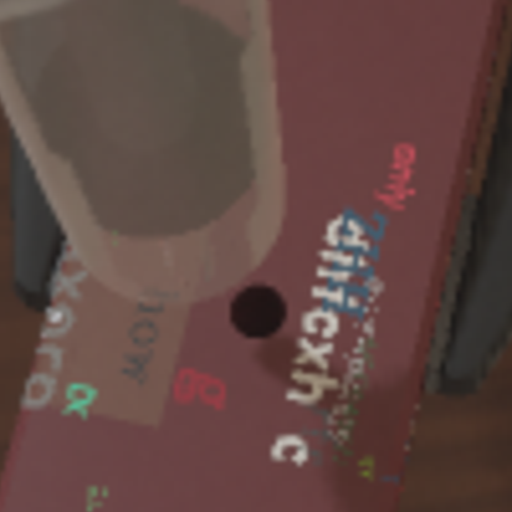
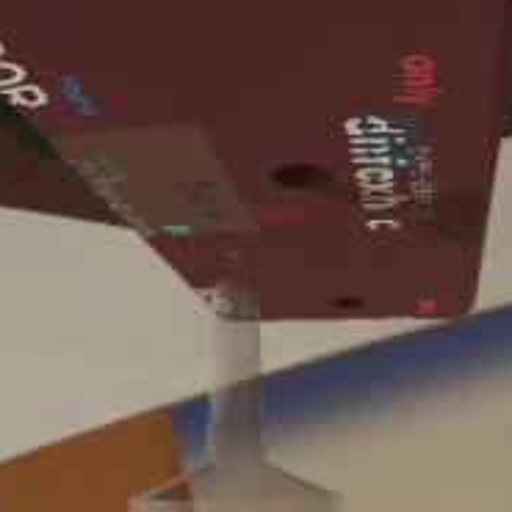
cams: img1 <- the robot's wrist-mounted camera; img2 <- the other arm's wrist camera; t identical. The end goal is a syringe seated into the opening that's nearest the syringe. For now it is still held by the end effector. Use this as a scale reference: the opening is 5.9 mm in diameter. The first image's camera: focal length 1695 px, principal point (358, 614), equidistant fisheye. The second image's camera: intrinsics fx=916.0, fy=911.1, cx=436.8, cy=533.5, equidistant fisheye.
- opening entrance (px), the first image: (258, 311)
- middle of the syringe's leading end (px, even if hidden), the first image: (192, 267)
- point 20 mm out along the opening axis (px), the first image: (248, 232)
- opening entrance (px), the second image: (303, 177)
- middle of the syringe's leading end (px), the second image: (236, 285)
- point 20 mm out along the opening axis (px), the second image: (297, 390)
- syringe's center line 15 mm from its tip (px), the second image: (236, 451)
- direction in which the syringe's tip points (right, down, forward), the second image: [-0.01, -1.00, -0.07]
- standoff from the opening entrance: 10.1 mm
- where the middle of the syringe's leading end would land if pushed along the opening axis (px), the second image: (241, 182)
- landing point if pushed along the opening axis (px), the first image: (200, 305)

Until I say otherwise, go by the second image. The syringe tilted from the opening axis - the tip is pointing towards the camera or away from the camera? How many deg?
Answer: towards, 4°

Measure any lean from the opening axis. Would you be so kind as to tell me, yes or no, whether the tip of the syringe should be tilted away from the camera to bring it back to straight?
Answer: Yes

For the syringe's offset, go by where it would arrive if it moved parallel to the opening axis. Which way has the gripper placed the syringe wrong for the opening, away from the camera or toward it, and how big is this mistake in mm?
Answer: Away from the camera, 1.7 mm.

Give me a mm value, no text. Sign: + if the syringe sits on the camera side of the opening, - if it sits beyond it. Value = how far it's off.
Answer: -1.7

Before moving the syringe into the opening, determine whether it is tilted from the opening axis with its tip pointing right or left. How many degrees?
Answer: left, 2°

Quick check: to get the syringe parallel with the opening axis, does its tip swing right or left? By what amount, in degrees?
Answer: right, 2°

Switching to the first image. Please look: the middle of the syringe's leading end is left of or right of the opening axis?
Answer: left

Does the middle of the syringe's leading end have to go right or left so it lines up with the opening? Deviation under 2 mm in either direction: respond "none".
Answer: right
